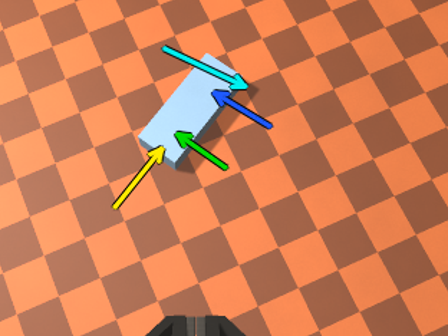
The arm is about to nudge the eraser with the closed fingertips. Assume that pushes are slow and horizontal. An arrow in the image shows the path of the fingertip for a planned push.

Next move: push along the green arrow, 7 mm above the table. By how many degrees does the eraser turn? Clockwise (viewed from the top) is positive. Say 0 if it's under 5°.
24
